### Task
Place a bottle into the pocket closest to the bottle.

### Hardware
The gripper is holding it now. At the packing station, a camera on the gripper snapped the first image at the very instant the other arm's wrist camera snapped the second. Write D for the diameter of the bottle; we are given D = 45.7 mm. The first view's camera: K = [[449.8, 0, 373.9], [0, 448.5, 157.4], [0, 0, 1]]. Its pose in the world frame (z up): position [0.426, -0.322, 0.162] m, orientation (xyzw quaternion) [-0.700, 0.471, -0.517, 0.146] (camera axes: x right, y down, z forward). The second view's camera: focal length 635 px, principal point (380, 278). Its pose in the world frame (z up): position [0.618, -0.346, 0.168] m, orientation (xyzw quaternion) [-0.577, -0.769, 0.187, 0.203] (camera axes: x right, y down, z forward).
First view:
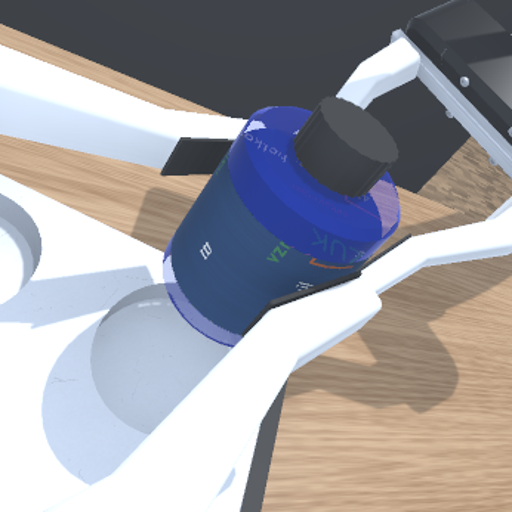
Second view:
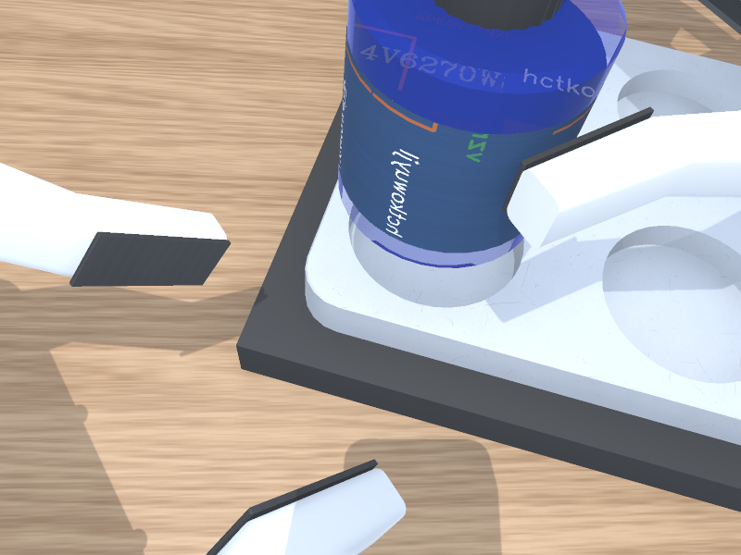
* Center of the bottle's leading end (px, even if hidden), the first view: (239, 280)
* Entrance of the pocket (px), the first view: (180, 351)
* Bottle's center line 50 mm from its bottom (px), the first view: (330, 165)
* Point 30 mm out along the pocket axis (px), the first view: (225, 295)
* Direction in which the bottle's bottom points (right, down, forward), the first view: [-0.59, 0.69, 0.42]
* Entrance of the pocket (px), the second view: (437, 230)
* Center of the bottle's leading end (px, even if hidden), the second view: (437, 188)
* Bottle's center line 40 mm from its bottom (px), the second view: (476, 42)
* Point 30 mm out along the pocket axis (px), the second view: (459, 154)
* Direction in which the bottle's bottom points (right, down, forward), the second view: [-0.10, 0.52, 0.85]
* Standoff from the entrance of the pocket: 27.4 mm
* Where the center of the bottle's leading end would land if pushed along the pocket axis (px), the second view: (419, 255)
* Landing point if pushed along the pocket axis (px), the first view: (200, 328)
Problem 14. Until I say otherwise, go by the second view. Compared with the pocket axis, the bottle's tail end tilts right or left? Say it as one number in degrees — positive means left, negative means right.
0
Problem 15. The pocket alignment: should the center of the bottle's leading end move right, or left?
Right
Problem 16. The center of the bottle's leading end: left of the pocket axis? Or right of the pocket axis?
Left
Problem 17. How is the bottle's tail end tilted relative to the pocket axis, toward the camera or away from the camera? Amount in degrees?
0°
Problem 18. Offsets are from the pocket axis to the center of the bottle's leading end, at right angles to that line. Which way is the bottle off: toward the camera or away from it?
Toward the camera, 9.5 mm.
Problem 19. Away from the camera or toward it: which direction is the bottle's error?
Toward the camera.
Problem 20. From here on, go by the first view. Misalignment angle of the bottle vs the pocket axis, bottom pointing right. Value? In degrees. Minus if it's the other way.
0
